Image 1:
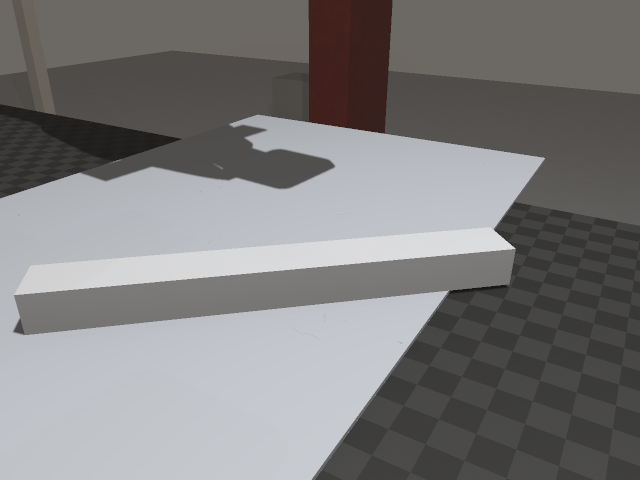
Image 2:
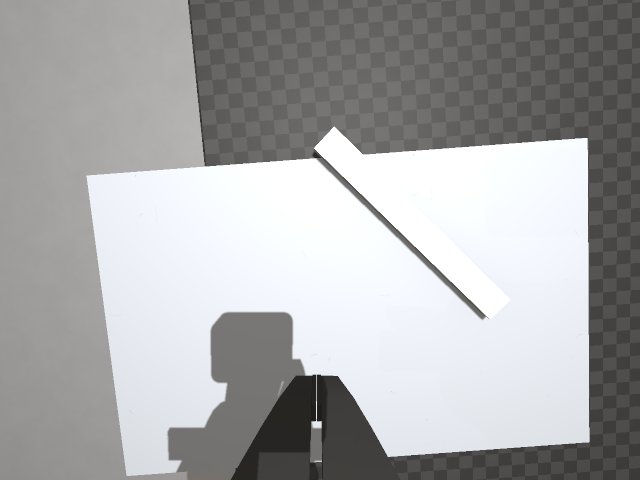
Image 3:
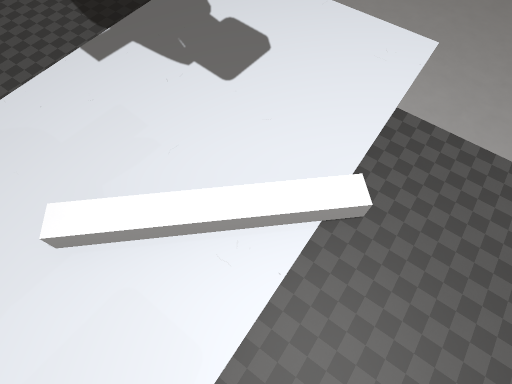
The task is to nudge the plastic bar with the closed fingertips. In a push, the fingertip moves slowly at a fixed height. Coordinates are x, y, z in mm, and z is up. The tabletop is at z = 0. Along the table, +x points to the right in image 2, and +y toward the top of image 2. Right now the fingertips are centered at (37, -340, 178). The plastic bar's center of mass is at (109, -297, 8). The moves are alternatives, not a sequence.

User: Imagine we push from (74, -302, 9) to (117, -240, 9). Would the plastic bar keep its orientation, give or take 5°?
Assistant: No.

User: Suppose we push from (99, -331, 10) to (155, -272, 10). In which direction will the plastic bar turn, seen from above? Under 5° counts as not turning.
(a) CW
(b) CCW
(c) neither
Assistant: b

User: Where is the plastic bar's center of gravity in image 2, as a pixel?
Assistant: (411, 224)

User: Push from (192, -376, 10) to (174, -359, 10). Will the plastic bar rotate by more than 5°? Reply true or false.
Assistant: false

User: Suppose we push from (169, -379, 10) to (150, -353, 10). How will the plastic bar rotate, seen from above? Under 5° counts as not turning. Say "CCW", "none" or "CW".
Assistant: none

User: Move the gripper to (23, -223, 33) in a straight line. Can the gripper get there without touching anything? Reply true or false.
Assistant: true

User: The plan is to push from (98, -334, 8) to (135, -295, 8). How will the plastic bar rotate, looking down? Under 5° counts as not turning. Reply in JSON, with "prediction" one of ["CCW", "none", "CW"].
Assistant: {"prediction": "CCW"}

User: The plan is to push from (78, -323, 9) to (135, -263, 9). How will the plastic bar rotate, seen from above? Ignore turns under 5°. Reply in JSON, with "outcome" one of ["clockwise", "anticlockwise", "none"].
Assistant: {"outcome": "clockwise"}

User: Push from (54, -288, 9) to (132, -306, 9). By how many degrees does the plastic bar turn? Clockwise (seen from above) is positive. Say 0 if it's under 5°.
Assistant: 0
